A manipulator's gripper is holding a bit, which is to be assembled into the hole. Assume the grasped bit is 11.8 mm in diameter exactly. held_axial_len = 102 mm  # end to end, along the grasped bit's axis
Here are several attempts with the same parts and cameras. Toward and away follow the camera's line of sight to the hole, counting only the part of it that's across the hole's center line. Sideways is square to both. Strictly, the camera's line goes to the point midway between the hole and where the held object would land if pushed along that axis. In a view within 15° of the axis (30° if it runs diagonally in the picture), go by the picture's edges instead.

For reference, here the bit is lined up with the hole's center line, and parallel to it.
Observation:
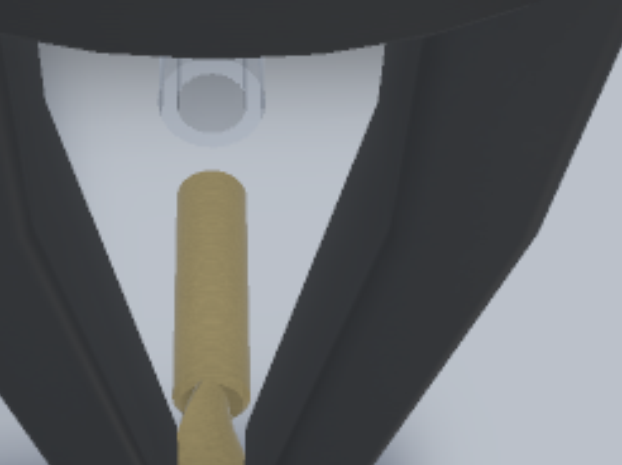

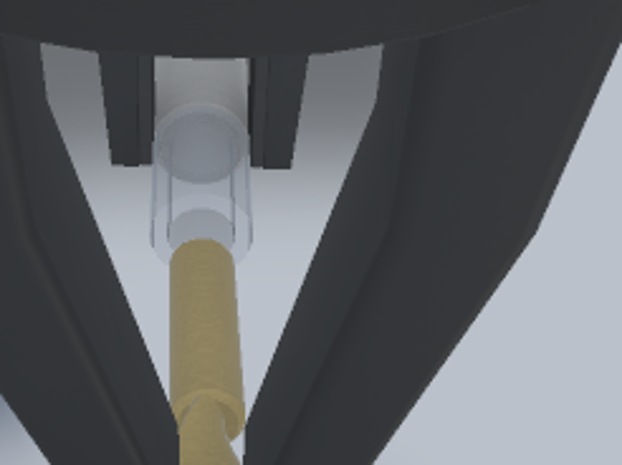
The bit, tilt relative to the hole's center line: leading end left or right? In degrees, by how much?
Left, 1.0°
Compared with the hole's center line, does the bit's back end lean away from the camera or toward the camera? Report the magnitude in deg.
Toward, 8.8°
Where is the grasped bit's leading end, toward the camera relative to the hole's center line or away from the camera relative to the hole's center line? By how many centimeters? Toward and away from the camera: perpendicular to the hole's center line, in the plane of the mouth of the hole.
Toward, 0.15 cm

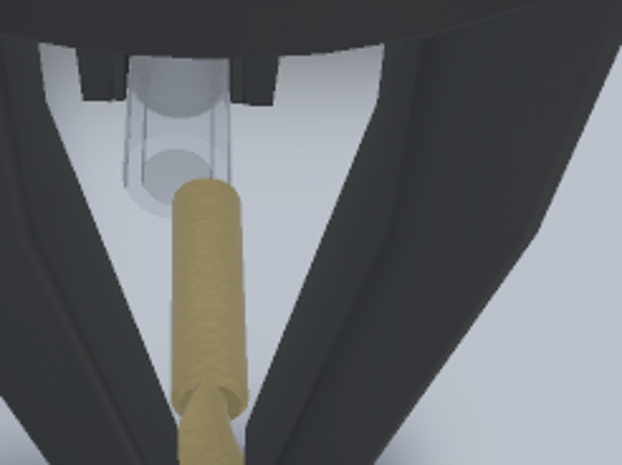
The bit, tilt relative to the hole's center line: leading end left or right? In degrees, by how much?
Left, 0.7°
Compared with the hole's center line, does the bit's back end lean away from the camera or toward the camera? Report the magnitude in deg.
Toward, 1.4°
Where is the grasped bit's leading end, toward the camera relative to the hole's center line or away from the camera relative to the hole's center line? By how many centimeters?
Toward, 0.27 cm

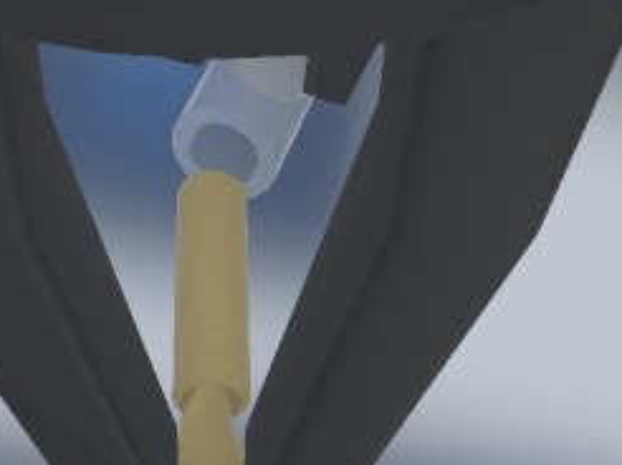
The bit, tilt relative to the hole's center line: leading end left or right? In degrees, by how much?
Left, 18.2°
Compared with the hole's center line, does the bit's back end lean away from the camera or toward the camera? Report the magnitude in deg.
Toward, 8.5°
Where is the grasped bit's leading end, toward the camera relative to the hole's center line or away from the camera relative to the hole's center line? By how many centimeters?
Away, 0.14 cm

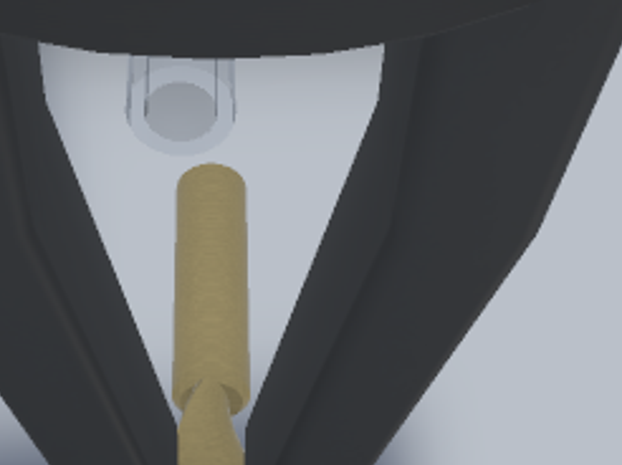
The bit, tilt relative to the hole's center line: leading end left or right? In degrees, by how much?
0.0°
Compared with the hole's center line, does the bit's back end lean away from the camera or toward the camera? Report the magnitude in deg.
0.0°
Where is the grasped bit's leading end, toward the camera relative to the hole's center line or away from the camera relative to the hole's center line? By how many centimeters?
Away, 0.14 cm

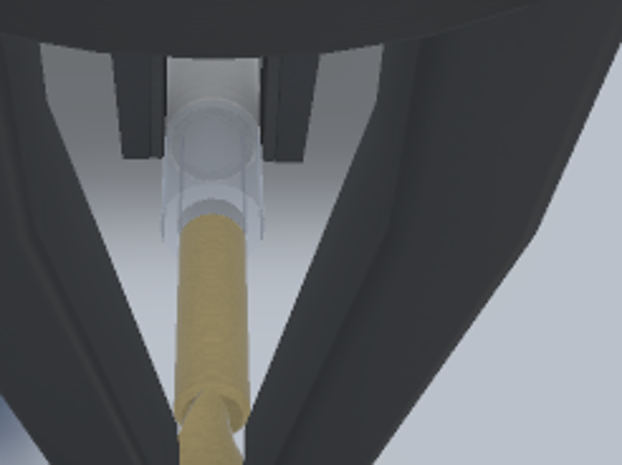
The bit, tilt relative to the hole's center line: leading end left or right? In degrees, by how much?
Right, 0.1°
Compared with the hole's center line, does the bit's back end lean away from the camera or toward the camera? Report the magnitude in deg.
Toward, 2.2°
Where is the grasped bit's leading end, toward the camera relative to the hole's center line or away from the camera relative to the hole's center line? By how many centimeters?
Toward, 0.49 cm

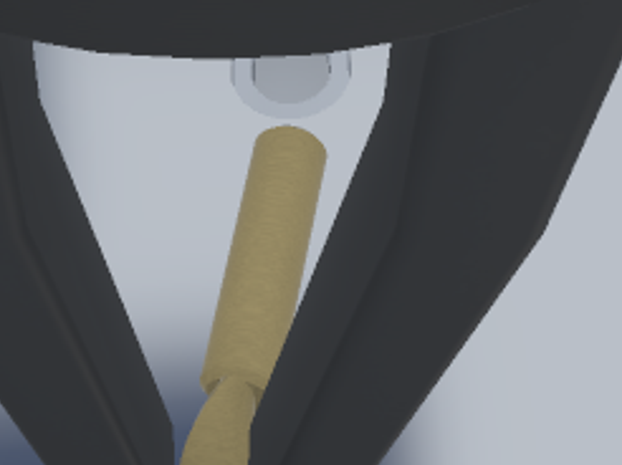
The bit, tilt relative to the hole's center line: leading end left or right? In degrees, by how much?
Right, 11.9°
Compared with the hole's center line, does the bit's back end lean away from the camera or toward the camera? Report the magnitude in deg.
Away, 5.6°
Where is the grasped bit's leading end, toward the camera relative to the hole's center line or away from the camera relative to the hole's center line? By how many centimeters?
Away, 0.51 cm

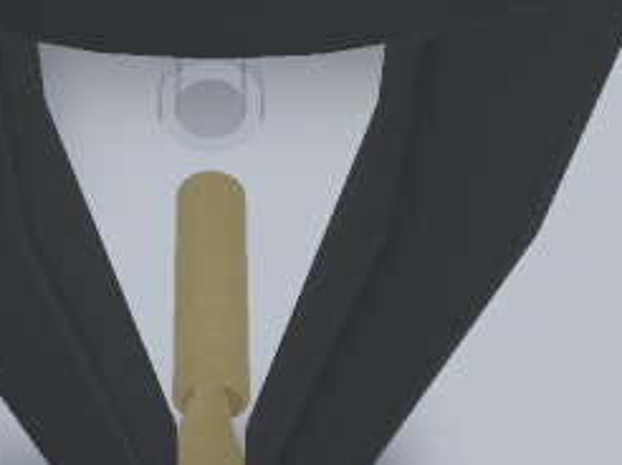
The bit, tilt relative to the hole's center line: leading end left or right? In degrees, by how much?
Left, 0.1°
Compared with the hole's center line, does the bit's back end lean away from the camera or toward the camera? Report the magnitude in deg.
Toward, 0.1°
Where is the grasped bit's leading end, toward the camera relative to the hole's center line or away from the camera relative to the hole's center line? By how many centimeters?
0.00 cm
